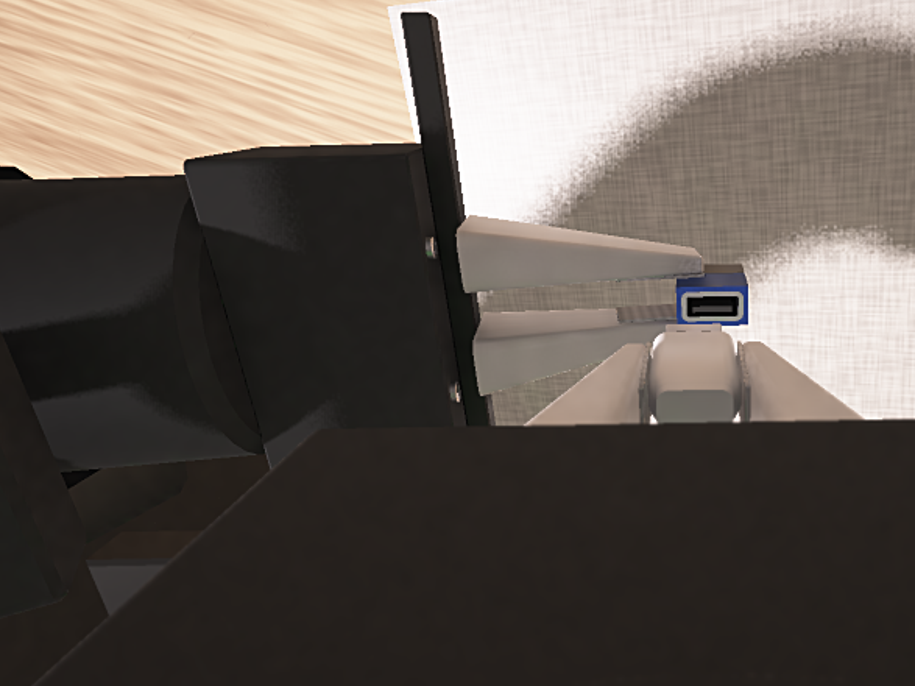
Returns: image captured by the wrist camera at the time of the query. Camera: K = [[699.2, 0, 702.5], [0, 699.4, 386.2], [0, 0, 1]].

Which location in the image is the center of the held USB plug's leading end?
(693, 333)
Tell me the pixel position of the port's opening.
(712, 306)
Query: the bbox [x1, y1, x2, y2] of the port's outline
[686, 295, 738, 317]
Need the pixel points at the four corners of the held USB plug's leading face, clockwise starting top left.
(665, 324), (721, 323), (721, 343), (666, 343)
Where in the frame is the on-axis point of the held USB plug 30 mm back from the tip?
(694, 387)
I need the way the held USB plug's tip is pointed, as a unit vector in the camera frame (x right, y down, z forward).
[-0.02, -0.39, 0.92]
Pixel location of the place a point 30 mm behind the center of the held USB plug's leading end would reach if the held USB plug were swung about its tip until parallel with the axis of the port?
(694, 387)
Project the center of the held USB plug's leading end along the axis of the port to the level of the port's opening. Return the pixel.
(693, 310)
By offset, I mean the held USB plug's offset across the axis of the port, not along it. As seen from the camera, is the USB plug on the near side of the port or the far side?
far
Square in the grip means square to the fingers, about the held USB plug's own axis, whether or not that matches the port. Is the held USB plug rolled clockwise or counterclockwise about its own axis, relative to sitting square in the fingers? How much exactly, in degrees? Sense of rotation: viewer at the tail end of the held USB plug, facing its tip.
0°
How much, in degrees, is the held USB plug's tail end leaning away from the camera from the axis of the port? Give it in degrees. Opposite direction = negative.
0
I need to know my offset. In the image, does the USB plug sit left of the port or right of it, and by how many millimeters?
Left of it, 4.7 mm
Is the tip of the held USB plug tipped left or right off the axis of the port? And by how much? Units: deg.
0°
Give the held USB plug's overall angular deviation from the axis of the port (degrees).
0°
